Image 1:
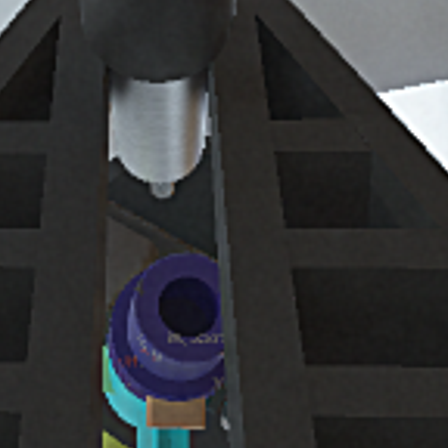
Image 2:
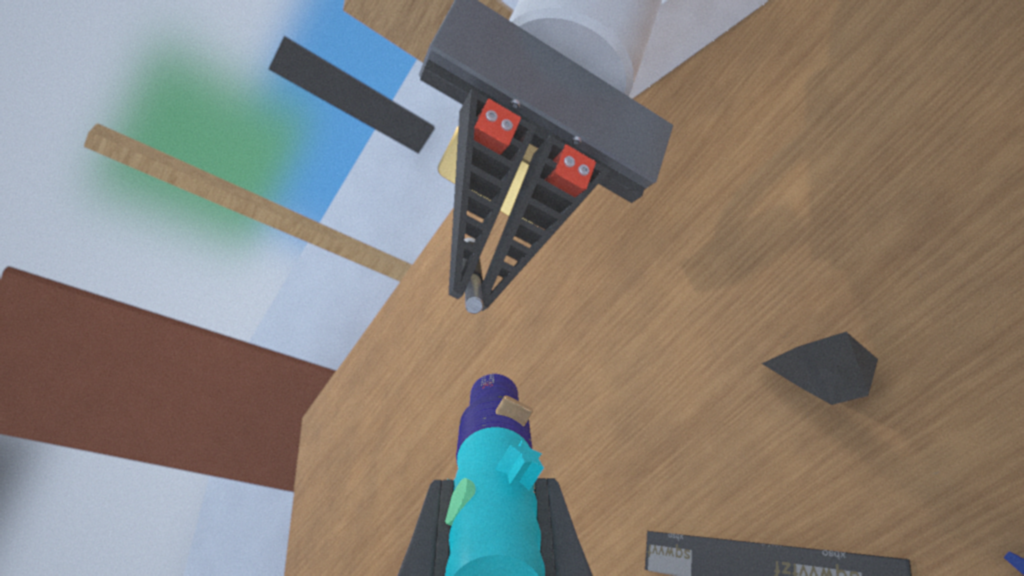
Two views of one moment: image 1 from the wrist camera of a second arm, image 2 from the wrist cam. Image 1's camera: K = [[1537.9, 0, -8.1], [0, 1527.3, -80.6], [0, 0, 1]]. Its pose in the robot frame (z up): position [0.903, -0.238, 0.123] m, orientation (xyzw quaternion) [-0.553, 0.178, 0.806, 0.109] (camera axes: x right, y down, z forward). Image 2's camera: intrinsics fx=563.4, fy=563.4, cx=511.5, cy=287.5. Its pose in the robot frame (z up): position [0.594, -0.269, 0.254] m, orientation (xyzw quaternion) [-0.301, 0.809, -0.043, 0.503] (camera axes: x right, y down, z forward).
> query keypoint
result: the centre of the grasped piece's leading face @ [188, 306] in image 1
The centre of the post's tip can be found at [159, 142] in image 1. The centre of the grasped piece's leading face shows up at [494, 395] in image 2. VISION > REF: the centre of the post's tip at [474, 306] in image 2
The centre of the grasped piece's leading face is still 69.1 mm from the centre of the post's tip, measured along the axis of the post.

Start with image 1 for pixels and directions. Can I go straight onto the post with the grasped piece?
No. Swing the grasped piece's rear end 4° to the right, pivoting on its leading end. Move the grasped piece 3.2 mm to the left and 1.5 mm away from the viewer. Then guide it straight on.
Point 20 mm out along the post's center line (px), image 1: [160, 199]
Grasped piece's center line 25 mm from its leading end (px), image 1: [173, 338]
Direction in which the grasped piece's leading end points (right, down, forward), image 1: [-0.03, -0.41, -0.91]
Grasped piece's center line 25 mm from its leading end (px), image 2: [494, 445]
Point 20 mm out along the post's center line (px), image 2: [476, 326]
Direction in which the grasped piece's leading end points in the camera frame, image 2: [-0.03, -0.30, 0.95]
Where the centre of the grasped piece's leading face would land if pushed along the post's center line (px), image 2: [483, 306]
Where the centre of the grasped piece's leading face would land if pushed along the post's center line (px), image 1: [198, 161]
